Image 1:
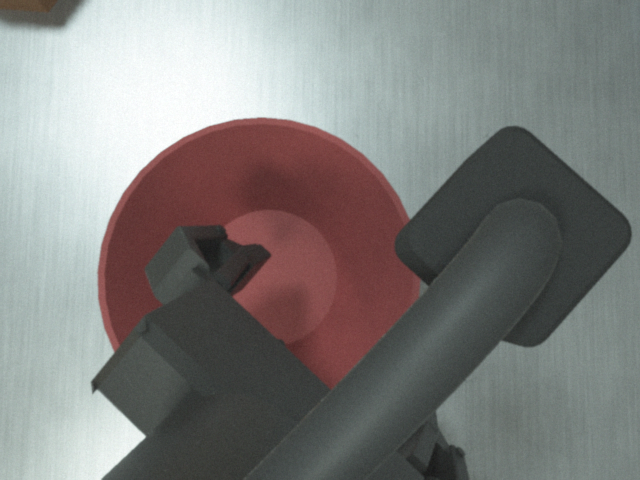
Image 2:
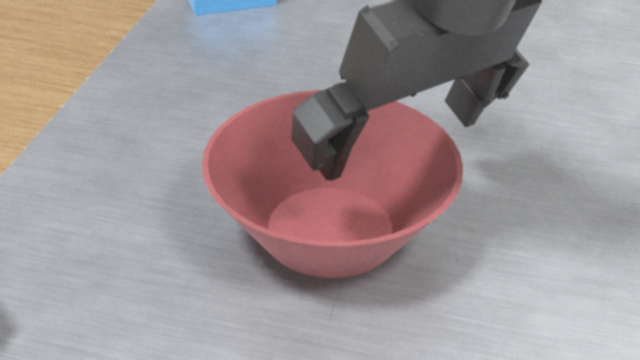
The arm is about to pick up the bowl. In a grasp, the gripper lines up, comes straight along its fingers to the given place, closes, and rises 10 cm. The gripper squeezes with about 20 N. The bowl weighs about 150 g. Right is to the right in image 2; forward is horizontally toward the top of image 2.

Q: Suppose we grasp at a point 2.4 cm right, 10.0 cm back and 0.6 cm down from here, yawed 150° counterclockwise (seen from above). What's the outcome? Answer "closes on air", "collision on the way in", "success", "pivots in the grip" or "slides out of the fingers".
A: collision on the way in
